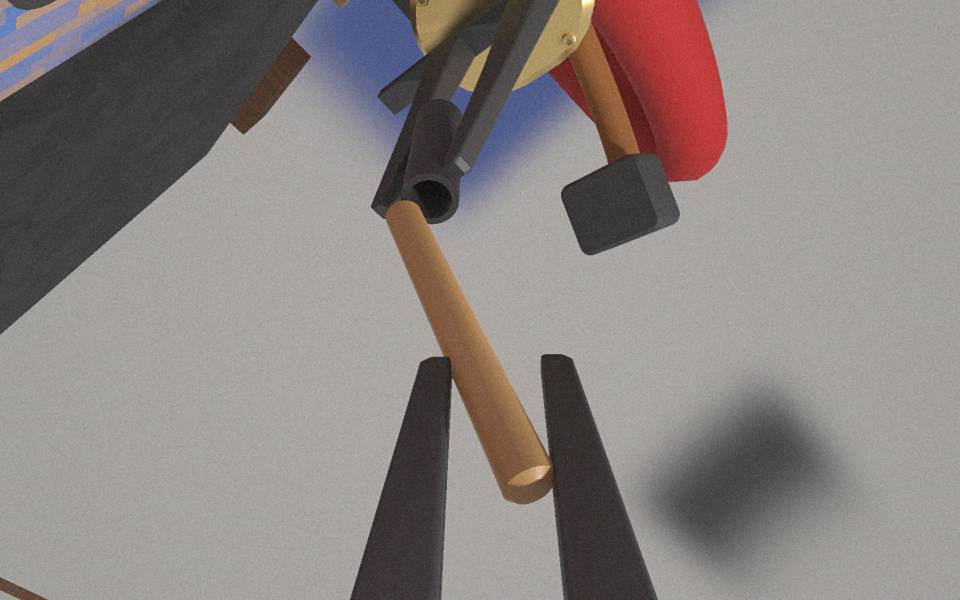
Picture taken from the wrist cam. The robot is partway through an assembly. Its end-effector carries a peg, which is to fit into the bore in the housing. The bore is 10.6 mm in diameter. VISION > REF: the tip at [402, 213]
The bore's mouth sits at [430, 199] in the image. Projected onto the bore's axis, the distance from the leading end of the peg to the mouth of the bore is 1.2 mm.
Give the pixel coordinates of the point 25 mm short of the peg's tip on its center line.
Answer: [430, 274]

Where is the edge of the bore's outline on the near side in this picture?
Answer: [433, 180]

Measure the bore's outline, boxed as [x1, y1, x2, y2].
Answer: [408, 180, 451, 218]

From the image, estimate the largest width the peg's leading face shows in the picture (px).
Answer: 25

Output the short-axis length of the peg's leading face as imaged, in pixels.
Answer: 21

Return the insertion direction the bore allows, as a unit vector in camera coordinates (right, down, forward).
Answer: [0.00, -0.65, 0.76]

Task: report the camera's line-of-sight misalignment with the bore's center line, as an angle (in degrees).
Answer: 31

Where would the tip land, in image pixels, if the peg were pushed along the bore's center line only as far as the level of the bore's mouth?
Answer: [402, 211]

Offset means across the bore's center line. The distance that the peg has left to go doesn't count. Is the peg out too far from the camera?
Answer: Yes

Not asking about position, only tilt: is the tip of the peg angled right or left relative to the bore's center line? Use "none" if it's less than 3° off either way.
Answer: left
